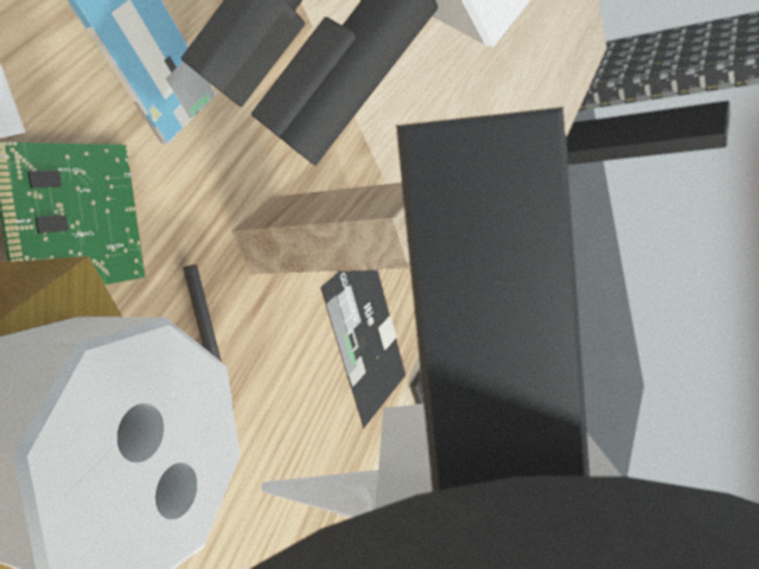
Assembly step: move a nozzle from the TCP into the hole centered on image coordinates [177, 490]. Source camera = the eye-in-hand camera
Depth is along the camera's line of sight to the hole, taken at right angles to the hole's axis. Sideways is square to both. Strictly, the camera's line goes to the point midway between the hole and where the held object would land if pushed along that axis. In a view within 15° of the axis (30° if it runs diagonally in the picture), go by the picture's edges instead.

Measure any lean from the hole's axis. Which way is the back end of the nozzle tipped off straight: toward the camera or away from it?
The back end is tipped away from the camera.
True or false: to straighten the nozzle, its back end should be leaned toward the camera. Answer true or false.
true
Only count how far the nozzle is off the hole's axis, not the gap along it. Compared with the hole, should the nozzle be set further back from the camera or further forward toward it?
Further forward
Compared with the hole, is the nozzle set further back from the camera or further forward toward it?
Further back
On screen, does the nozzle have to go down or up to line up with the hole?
Down
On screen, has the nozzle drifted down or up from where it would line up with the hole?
Up
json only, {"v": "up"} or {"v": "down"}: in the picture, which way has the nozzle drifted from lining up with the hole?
{"v": "up"}
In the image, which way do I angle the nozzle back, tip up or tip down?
Tip up
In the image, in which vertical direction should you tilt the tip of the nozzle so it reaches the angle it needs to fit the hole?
Up
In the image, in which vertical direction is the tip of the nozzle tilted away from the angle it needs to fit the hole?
Down
